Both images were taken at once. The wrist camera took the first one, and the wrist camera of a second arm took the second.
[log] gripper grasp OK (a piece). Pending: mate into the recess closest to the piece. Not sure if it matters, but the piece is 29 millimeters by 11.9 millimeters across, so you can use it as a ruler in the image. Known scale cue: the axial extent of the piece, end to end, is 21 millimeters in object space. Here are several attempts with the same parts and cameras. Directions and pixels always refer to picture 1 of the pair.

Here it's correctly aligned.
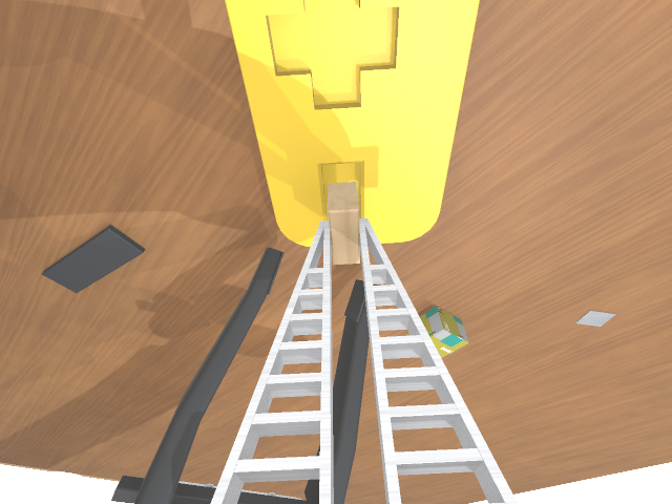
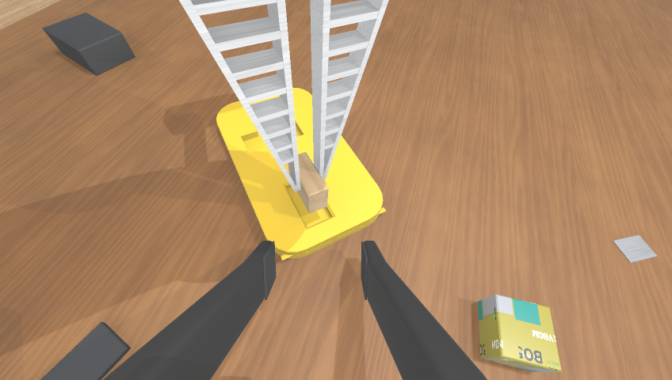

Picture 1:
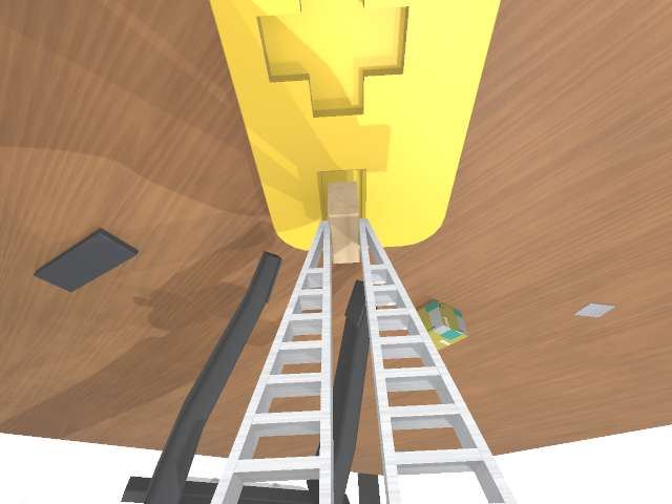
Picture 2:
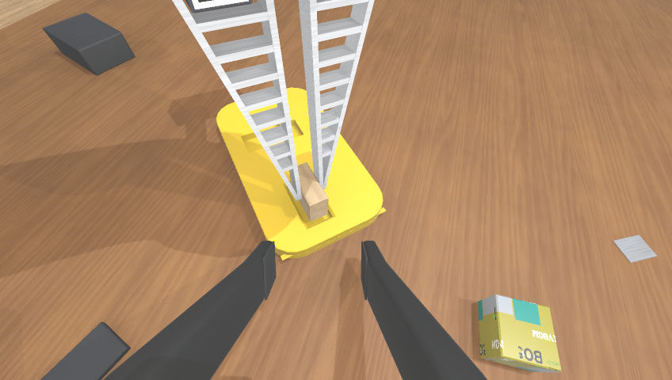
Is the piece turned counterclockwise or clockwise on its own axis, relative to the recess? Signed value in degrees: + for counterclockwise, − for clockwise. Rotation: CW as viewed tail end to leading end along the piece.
0

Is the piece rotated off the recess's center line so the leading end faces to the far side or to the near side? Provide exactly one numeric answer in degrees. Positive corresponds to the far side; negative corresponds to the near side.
0

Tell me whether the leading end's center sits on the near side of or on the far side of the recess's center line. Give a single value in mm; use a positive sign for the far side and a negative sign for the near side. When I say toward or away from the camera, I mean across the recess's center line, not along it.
1.0

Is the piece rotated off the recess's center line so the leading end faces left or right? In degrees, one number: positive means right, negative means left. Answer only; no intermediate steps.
0
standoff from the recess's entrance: 0.2 mm

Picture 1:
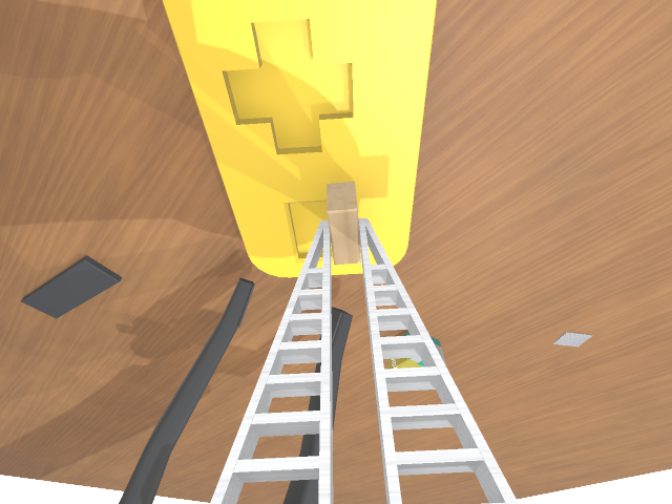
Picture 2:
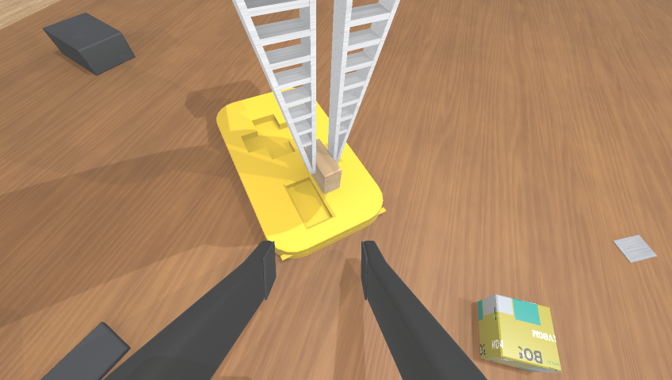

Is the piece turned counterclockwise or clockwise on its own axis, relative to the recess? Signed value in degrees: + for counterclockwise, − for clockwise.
2

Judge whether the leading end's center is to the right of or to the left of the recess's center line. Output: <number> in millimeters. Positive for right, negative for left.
14.8

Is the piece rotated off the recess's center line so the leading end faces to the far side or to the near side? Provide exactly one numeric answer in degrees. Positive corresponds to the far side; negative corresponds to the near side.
0

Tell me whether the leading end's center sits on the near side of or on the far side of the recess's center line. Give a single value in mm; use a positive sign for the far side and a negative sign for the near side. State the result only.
-14.5

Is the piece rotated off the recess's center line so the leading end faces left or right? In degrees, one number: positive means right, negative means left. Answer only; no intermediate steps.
0
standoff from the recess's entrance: 0.1 mm

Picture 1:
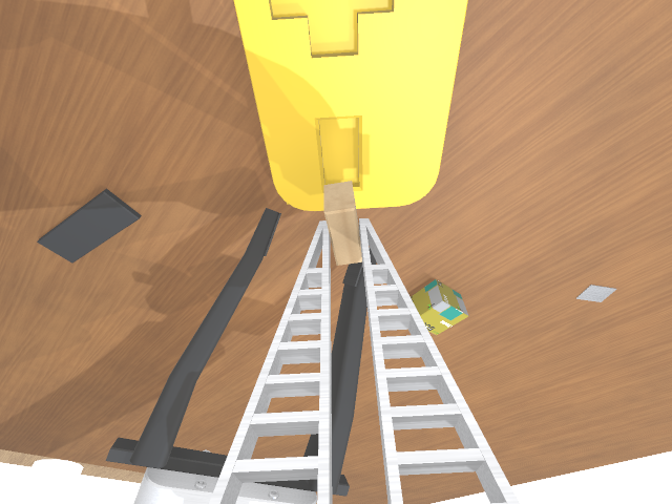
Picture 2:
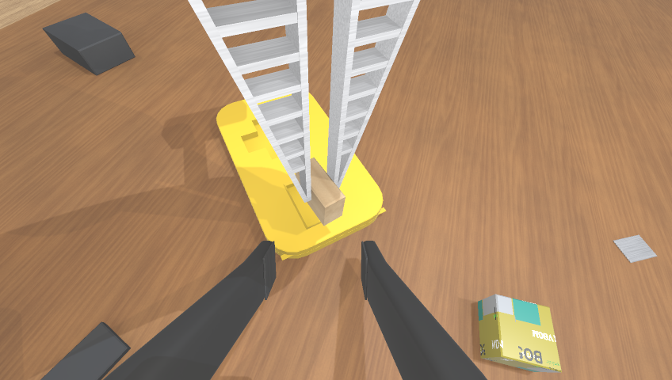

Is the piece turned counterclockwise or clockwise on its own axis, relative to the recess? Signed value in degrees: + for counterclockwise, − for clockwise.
6

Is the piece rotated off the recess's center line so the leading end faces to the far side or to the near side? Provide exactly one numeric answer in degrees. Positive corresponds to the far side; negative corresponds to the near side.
0

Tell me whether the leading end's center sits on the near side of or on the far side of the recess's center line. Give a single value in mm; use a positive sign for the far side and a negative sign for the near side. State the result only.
15.1

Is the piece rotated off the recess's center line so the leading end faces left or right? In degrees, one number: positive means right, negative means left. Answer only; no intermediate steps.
-1
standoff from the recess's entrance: 20.2 mm

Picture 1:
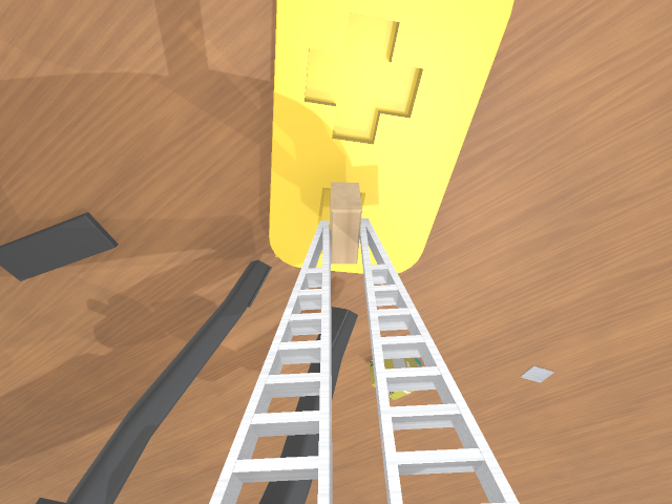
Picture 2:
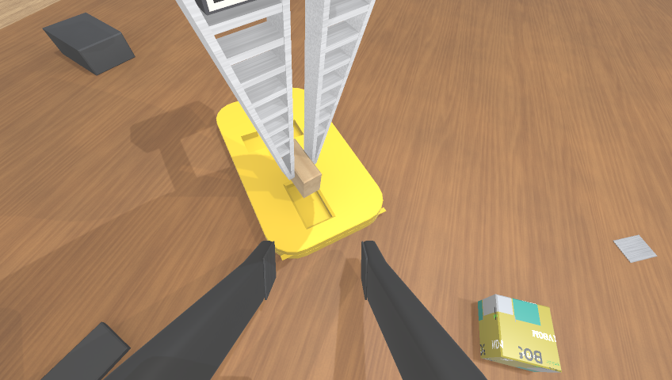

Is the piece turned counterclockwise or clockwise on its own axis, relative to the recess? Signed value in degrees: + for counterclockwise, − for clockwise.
7

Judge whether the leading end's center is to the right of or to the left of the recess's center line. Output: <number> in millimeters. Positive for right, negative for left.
3.1

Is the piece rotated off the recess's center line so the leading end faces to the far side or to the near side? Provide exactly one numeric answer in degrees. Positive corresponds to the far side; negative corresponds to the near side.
-7

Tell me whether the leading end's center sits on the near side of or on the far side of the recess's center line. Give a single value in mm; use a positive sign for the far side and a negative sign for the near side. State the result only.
-12.8

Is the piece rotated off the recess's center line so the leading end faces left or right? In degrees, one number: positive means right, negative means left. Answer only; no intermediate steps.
2
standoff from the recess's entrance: 8.5 mm

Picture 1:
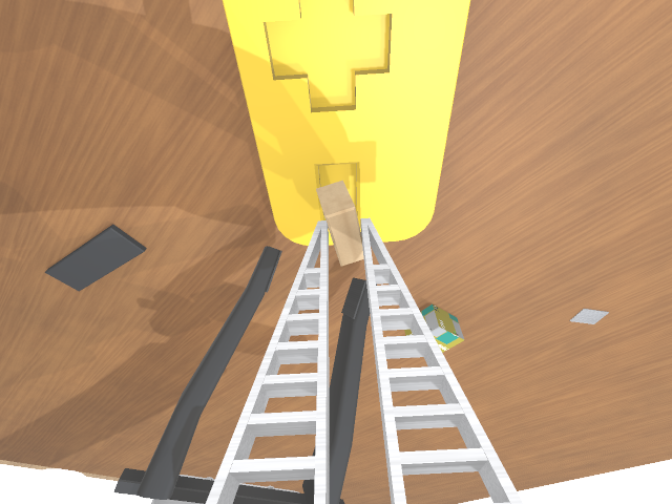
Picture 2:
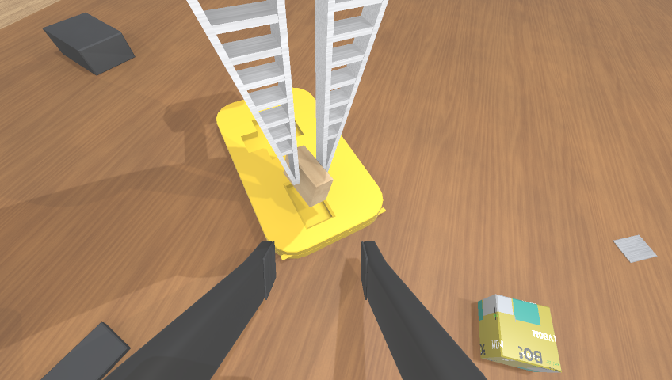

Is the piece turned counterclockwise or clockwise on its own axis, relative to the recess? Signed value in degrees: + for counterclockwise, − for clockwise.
9

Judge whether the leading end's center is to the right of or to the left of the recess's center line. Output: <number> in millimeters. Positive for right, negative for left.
-1.5

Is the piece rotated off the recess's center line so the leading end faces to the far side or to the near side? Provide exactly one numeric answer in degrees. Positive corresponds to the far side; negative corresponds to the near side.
0

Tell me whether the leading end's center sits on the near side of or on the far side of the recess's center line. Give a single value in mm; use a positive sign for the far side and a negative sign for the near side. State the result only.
-2.3

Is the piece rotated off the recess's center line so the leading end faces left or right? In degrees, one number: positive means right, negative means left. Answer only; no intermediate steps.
-12
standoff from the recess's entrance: 12.6 mm
